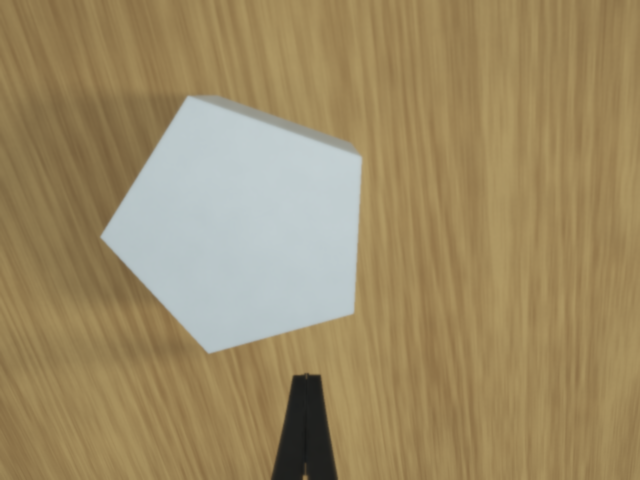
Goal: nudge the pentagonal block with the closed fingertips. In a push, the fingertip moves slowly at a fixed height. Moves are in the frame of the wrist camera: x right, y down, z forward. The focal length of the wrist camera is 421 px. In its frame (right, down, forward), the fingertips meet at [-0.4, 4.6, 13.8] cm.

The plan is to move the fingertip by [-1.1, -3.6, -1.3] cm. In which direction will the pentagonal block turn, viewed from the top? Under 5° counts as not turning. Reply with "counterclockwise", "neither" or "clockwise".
neither

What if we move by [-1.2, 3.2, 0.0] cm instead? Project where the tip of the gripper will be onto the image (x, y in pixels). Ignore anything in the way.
[271, 479]

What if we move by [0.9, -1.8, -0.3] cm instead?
[336, 328]

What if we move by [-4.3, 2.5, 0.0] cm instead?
[176, 459]
